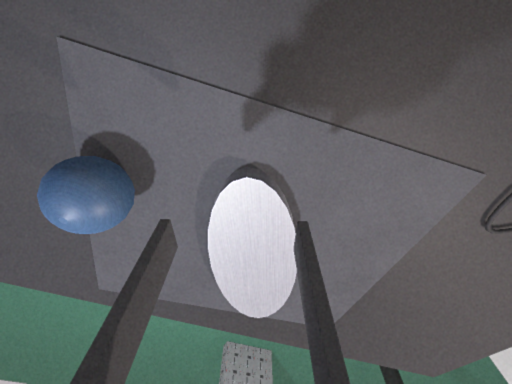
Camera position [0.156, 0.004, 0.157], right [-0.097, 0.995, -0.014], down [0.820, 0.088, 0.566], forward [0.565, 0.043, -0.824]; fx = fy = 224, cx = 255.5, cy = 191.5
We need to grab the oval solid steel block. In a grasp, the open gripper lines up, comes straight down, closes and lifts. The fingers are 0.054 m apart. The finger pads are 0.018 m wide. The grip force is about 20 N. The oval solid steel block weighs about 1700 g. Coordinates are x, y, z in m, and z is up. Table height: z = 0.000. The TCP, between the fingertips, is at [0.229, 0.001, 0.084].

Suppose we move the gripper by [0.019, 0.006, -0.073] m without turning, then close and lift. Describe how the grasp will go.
It slips out of the fingers as they lift.
